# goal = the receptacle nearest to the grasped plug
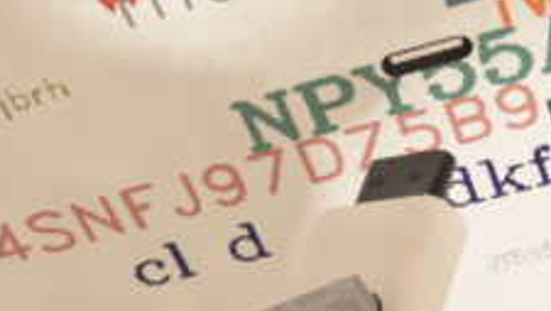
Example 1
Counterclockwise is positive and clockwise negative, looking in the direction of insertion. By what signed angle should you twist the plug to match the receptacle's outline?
-10°
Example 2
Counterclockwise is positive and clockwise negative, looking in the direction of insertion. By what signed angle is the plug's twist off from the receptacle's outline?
+10°
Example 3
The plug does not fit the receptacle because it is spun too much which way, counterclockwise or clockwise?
counterclockwise
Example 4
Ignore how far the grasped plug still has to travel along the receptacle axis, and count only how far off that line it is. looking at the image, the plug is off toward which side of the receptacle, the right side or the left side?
the left side
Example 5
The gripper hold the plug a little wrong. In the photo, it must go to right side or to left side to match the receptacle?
Right side
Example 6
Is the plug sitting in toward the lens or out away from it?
out
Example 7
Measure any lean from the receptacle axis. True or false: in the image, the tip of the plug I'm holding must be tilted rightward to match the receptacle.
False
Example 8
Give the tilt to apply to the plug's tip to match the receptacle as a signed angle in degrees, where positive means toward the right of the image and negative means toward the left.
-20°
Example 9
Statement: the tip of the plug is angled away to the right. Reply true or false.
true
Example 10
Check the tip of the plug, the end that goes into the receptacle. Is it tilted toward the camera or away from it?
Toward the camera
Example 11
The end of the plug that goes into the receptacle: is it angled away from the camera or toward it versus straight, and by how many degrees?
Toward the camera, 4°
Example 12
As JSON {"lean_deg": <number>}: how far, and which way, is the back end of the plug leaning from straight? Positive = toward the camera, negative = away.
{"lean_deg": -4}
